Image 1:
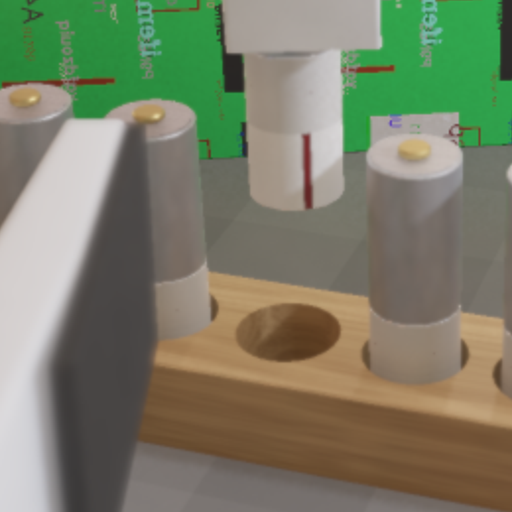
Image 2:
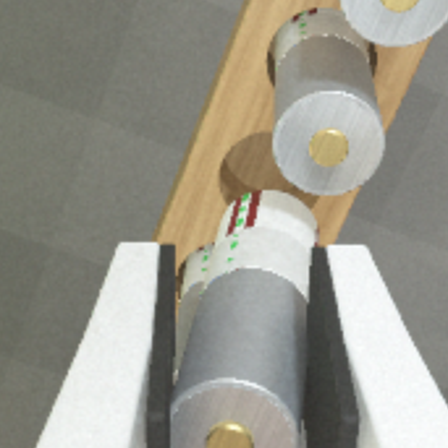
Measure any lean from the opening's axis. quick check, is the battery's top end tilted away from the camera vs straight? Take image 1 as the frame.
yes
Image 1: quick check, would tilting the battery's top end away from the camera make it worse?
yes
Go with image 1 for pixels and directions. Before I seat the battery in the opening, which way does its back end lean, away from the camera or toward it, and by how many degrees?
Away from the camera, by 3.7 degrees.
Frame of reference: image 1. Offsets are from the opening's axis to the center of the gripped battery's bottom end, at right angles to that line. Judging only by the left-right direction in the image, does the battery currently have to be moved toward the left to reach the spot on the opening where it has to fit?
Yes
